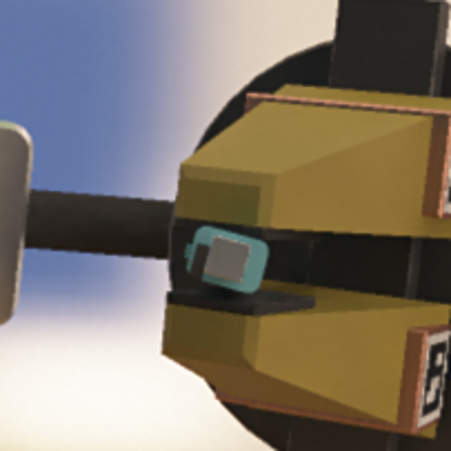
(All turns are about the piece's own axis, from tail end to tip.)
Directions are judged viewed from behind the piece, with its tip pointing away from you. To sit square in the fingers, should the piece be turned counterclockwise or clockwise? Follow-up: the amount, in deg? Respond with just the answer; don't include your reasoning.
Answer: 9° clockwise

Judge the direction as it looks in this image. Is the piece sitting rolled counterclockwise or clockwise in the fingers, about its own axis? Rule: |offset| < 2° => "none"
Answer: clockwise

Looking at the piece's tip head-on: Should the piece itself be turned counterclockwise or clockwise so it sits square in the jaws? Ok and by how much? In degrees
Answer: 9° counterclockwise
